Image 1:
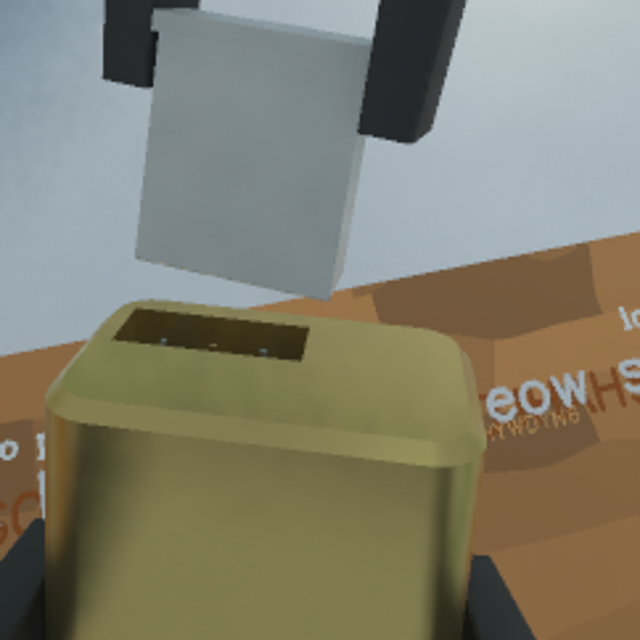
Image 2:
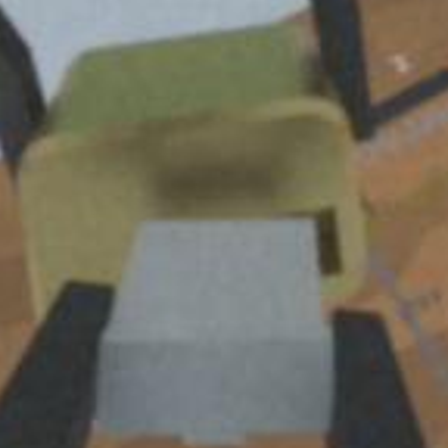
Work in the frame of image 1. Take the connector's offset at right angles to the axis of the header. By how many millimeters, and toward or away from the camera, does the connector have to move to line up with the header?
6.2 mm away from the camera.
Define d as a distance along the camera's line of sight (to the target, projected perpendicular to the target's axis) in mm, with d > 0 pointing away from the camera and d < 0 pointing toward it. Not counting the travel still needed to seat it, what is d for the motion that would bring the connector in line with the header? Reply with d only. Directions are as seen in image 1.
6.2
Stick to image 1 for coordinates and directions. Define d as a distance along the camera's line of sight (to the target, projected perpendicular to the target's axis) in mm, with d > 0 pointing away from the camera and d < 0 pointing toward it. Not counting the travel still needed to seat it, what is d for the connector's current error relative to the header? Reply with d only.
-6.2
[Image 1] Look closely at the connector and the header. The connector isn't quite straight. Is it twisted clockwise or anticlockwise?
clockwise
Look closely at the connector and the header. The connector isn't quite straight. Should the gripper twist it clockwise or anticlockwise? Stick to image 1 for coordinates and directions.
anticlockwise
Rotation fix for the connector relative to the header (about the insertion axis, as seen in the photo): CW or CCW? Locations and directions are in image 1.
CCW
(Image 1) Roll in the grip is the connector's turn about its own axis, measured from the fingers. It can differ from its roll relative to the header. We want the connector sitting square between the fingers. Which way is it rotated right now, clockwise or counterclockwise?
Right now it's rotated counterclockwise, by 7°.
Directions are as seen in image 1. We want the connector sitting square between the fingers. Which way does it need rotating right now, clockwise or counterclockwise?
It needs rotating clockwise, by 7°.
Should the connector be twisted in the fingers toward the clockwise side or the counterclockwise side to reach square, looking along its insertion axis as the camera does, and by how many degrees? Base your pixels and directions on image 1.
the clockwise side, 7 degrees
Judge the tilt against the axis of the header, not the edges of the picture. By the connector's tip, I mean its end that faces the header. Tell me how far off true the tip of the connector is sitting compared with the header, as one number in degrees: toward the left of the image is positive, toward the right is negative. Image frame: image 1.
4°
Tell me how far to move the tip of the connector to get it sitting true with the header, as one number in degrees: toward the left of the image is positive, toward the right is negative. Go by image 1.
-4°
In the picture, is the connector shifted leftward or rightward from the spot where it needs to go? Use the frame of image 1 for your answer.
It's shifted rightward.
